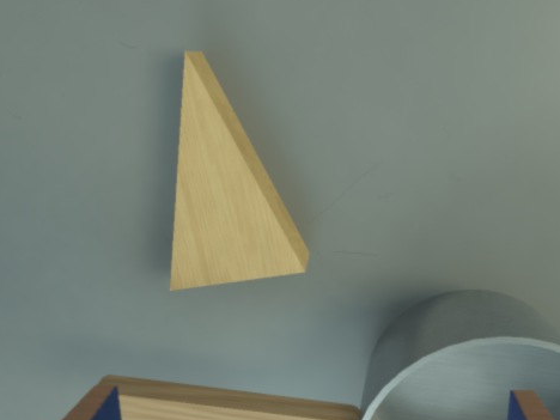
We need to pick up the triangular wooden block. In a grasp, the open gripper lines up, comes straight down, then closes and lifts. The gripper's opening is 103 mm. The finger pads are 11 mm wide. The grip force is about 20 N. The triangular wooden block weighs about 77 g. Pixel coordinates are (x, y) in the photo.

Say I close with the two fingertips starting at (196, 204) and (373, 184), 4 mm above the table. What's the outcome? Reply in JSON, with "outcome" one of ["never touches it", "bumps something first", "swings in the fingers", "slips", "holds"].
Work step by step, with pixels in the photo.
Way in: a finger hits the triangular wooden block at (184, 225).
Answer: {"outcome": "bumps something first"}
